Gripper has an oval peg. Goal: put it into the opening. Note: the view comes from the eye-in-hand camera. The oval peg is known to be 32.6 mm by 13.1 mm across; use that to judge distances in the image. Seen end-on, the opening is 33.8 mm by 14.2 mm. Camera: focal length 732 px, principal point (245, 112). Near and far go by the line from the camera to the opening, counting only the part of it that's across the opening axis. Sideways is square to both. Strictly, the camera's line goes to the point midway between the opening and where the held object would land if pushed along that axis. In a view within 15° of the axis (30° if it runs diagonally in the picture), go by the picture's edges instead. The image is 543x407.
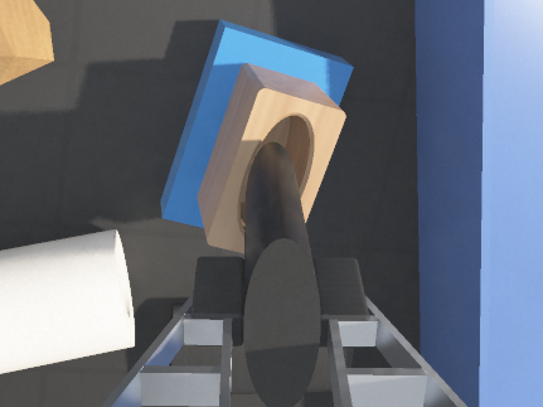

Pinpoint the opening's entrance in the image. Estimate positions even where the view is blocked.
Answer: (275, 179)
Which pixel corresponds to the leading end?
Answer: (271, 205)
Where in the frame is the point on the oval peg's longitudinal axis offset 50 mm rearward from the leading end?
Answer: (280, 306)
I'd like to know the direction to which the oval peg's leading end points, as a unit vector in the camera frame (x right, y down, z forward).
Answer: [0.00, -0.24, 0.97]
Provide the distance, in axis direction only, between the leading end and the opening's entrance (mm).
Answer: 3.4 mm
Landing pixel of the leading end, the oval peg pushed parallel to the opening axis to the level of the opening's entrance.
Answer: (269, 200)
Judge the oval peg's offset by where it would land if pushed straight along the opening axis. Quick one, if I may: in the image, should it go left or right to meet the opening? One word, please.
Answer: right
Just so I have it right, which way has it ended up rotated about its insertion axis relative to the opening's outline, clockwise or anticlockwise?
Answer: Anticlockwise
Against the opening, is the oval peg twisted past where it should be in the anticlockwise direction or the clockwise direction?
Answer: anticlockwise
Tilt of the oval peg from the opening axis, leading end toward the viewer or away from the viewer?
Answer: Away
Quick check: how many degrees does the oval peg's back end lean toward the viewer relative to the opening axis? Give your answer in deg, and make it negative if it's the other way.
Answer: 6.9
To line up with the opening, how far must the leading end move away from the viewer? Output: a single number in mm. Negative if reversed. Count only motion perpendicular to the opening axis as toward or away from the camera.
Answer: -4.3
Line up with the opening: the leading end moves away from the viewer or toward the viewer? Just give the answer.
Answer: Toward
